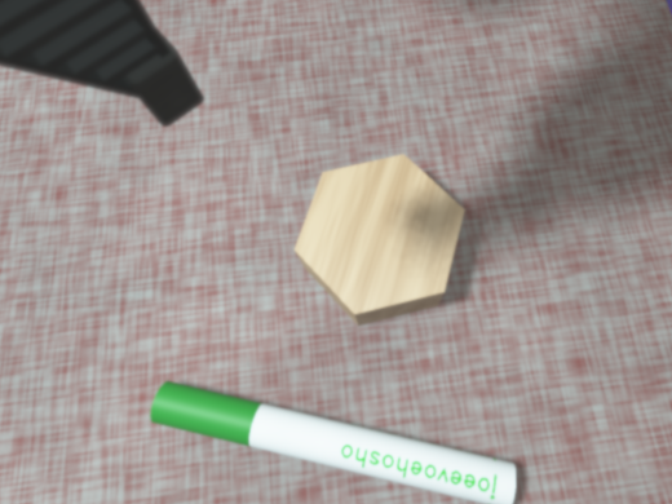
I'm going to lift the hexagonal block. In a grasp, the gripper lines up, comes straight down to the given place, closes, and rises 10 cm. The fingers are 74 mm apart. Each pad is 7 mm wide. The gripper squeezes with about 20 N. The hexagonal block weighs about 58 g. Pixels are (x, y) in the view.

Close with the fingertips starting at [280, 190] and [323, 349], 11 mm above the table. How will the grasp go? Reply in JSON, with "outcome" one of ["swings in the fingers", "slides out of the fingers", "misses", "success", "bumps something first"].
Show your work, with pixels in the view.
Way in: clear.
The fingers overlap it by 18 mm from their tips.
They meet a corner or a slope.
That's too steep for friction to hold.
Answer: {"outcome": "slides out of the fingers"}
